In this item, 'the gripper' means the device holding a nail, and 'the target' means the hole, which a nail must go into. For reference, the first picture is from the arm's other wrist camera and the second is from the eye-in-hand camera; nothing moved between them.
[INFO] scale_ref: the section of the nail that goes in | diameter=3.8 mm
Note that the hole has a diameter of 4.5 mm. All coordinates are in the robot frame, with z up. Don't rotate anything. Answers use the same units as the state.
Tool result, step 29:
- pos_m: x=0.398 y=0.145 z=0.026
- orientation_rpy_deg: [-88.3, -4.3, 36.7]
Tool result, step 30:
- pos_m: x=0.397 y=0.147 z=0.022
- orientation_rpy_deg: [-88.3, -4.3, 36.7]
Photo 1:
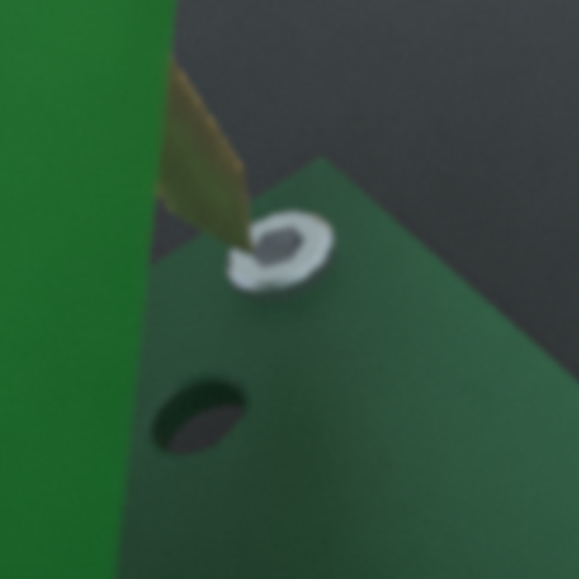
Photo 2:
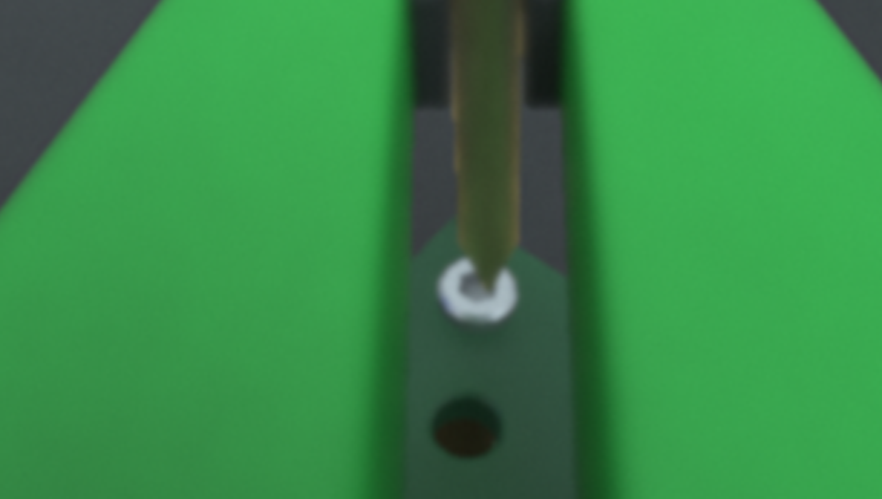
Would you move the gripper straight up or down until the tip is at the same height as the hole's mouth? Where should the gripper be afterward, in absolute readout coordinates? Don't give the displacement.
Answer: x=0.397 y=0.147 z=0.017

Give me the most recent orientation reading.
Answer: [-88.3, -4.3, 36.7]
